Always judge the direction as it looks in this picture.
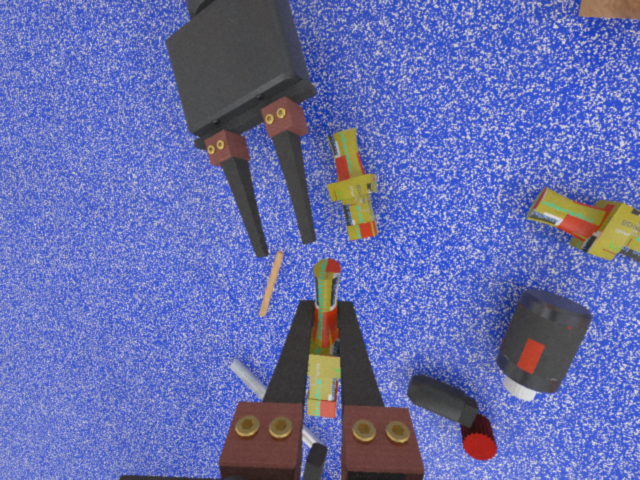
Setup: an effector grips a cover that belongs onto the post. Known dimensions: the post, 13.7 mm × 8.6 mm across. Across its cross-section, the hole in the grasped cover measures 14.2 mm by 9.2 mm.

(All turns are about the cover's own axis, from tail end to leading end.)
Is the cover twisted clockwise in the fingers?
yes
